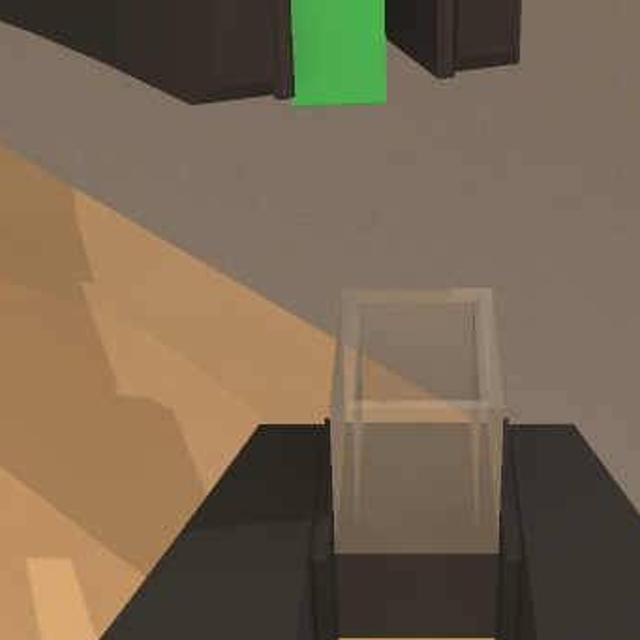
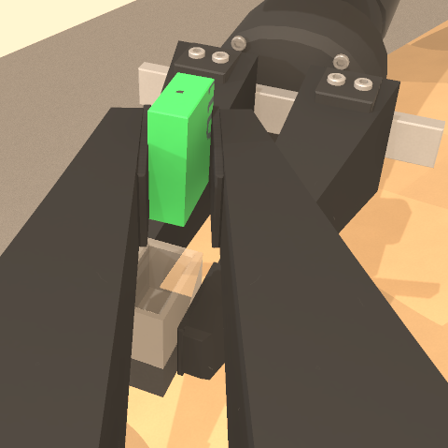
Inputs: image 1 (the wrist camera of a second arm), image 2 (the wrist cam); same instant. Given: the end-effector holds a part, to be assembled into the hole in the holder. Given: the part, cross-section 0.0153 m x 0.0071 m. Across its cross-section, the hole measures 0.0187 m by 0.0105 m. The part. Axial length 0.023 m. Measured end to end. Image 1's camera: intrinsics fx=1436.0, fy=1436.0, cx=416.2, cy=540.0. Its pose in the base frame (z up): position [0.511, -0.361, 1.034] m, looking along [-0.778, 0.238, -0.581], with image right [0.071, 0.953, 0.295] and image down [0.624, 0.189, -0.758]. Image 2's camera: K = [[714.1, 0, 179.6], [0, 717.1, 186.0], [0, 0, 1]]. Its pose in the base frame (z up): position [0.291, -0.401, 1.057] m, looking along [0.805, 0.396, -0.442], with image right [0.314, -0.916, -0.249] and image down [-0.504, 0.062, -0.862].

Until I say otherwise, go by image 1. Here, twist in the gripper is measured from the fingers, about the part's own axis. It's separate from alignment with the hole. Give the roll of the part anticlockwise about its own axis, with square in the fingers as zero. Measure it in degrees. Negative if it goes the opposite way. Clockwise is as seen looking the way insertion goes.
-18.3
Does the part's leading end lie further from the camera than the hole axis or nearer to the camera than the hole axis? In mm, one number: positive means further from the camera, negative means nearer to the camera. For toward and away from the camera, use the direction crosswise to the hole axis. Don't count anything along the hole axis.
1.7
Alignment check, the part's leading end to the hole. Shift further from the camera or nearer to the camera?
Nearer
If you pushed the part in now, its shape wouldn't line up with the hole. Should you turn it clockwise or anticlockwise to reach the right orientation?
Turn it clockwise.
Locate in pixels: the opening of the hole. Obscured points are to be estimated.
(416, 344)
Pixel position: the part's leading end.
(337, 73)
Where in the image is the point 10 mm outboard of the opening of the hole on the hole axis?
(416, 236)
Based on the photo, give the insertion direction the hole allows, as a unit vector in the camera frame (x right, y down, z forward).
[0.00, 0.81, 0.58]
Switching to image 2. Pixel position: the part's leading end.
(178, 200)
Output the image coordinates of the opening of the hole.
(153, 275)
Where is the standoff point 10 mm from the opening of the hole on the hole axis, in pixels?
(153, 240)
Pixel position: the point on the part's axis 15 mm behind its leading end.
(181, 132)
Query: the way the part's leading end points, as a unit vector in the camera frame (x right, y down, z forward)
[-0.03, 0.82, 0.58]
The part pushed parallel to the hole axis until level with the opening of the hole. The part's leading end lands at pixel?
(177, 288)
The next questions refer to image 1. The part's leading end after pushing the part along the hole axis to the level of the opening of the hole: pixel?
(345, 336)
